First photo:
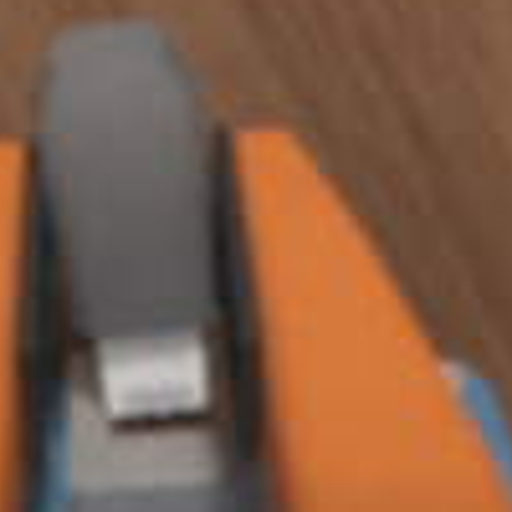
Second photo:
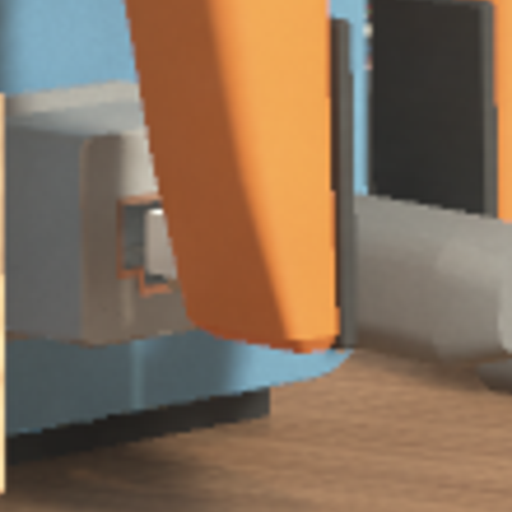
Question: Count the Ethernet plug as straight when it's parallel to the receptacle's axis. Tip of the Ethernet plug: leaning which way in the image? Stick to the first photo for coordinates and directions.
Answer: Right
